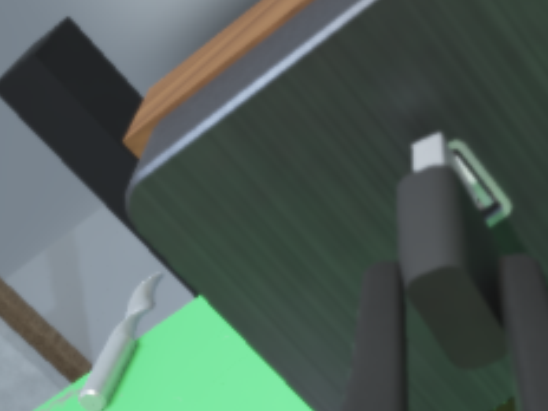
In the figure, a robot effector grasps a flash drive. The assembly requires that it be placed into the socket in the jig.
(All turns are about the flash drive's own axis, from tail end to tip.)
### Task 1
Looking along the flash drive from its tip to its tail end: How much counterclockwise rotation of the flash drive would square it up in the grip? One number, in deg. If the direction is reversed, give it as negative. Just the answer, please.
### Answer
24

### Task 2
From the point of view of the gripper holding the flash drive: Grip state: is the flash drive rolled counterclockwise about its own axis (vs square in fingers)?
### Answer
yes

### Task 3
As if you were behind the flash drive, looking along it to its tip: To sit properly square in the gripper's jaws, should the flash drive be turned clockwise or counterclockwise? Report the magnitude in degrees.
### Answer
clockwise, 24°

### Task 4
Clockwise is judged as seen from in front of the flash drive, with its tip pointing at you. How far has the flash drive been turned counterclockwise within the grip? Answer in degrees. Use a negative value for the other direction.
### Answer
-24
